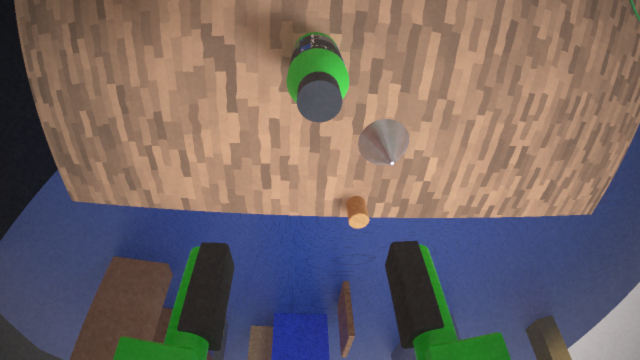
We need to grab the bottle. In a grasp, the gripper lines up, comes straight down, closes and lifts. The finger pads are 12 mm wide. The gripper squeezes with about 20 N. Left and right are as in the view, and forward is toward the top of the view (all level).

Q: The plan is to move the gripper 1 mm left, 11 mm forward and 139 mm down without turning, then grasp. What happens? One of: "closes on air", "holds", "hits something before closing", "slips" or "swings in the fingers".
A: holds

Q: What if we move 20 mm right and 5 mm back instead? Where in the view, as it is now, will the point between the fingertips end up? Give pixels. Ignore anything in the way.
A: [365, 263]

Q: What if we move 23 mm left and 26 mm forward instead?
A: [231, 201]

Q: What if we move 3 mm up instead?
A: [309, 263]

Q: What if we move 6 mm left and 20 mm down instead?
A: [293, 218]

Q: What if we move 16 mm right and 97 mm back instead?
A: [340, 354]

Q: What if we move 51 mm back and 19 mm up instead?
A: [313, 357]

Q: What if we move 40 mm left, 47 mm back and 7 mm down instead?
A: [231, 305]

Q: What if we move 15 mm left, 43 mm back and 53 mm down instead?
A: [283, 233]
